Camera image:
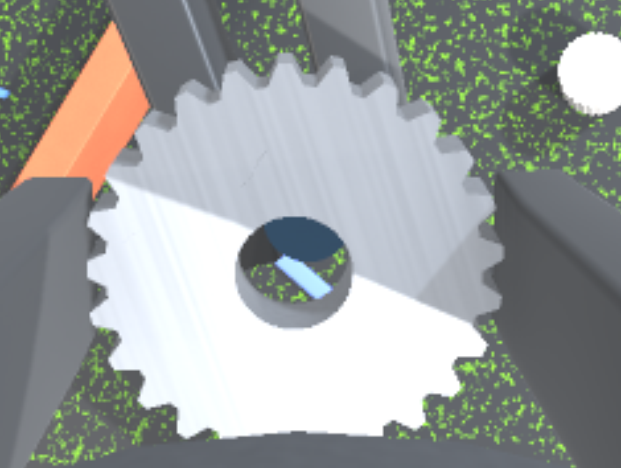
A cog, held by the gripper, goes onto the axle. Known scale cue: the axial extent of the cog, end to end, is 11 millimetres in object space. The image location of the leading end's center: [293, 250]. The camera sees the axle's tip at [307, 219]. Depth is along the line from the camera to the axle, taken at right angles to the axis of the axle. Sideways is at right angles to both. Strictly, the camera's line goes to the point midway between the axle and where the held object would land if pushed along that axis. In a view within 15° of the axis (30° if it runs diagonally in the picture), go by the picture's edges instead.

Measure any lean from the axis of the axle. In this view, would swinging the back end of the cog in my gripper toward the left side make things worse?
No

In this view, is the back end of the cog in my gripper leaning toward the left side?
No
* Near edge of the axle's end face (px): [322, 179]
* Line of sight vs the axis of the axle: 15.8°
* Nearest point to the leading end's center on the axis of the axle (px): [297, 243]
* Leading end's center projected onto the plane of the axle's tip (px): [303, 226]
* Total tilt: 6.3°
